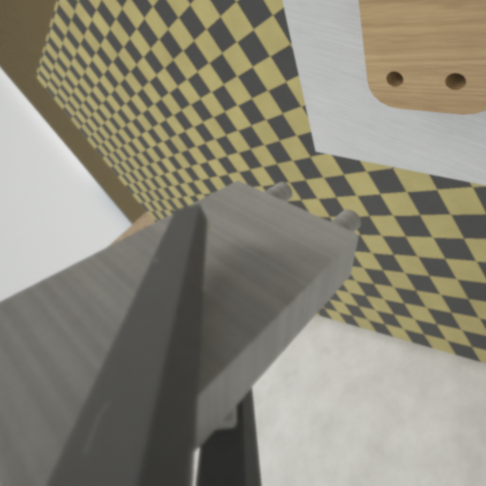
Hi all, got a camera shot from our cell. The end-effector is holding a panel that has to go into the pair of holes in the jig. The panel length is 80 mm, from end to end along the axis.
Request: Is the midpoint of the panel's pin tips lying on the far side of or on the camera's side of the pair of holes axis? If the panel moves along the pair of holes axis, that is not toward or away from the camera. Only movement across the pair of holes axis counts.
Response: far side

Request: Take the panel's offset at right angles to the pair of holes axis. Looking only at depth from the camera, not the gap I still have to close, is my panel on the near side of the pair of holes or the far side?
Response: It's on the far side.

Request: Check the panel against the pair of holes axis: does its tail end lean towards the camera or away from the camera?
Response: towards

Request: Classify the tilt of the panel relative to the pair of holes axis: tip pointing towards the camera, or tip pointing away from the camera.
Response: away

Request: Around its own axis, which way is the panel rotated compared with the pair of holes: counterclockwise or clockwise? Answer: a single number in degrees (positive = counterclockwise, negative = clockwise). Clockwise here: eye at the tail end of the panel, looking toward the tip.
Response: -8

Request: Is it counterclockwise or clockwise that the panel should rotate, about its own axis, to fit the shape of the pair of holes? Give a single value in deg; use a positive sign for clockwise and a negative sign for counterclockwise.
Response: -8

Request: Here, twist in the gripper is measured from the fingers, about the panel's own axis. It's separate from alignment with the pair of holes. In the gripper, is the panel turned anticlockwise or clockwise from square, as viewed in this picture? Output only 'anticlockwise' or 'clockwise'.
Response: clockwise

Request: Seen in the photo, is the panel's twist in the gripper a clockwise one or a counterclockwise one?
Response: It's a clockwise twist.

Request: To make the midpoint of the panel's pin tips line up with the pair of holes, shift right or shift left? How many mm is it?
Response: 2.9 mm right
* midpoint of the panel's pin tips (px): (316, 203)
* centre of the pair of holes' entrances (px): (423, 80)
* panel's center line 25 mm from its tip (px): (259, 246)
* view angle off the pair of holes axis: 33°
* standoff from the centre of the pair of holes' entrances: 68.8 mm
